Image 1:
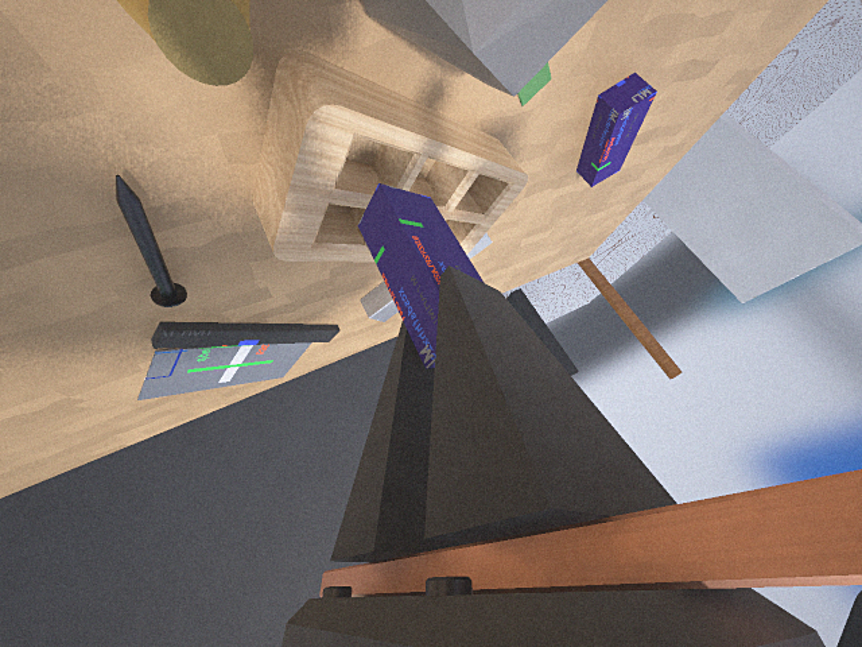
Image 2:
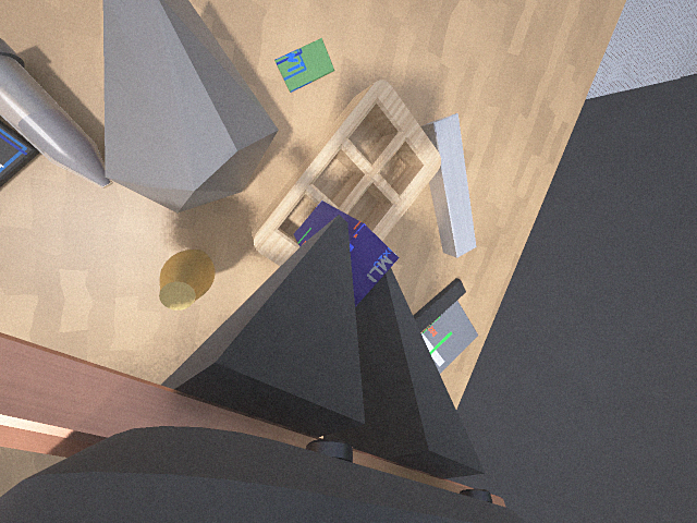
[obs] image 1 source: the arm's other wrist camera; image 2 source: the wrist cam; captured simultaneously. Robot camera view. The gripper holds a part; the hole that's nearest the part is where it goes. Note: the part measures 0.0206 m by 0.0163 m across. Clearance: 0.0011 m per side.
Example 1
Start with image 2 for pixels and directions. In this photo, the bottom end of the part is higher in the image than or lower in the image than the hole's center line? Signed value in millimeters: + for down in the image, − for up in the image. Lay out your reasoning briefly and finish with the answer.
Leading end at [320, 228], hole at [306, 223]
Gap along the axis ≈ 13.3 mm
Pushed straight in, it lands at [313, 224]
Its miss has a component of 1.2 px down in the image
Scale that way ≈ 1.92 px/mm
Offset = 1.2 / 1.92 = 0.6 mm
Answer: 0.6

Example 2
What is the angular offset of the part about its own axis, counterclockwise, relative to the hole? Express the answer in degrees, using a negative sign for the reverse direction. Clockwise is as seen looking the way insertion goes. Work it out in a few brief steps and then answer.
Across its leading end, its midline runs from [306, 244] to [334, 212]
Matched to the hole, that would run from [307, 245] to [334, 211]
So it's rolled about 1° clockwise
Answer: -1

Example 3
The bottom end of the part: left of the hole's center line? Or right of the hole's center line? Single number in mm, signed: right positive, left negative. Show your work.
Leading end at [320, 228], hole at [306, 223]
Gap along the axis ≈ 13.3 mm
Pushed straight in, it lands at [313, 224]
Its miss has a component of 7.7 px right
Scale that way ≈ 1.89 px/mm
Offset = 7.7 / 1.89 = 4.1 mm
Answer: 4.1

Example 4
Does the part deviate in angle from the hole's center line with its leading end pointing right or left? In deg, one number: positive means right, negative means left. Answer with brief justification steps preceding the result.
Leading end at [320, 228]
50 mm back along its center line: [355, 263]
If it were straight, that would be at [364, 256]
The difference has a component of 8.7 px left
At about 2.99 px/mm, that's 8.7 / 2.99 = 2.9 mm
Its rear end leans asin(2.9 / 50) = 3° that way, so its leading end points right
Answer: 3

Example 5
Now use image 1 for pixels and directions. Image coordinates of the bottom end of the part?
[394, 211]

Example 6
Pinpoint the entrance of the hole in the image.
[376, 174]

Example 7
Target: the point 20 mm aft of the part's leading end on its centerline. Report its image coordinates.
[419, 255]

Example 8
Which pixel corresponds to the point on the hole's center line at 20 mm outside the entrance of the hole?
[403, 217]

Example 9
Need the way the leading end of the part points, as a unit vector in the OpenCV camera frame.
[-0.42, -0.82, 0.38]

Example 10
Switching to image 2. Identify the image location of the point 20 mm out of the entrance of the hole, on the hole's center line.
[315, 230]

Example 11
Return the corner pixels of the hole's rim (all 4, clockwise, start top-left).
[305, 193], [332, 217], [306, 250], [277, 229]

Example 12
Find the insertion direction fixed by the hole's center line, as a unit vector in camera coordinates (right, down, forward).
[-0.37, -0.30, 0.88]

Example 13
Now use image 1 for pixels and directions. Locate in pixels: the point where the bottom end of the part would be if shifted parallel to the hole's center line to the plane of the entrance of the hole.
[378, 183]

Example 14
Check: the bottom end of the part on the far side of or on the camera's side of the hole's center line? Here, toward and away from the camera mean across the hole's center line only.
Far side
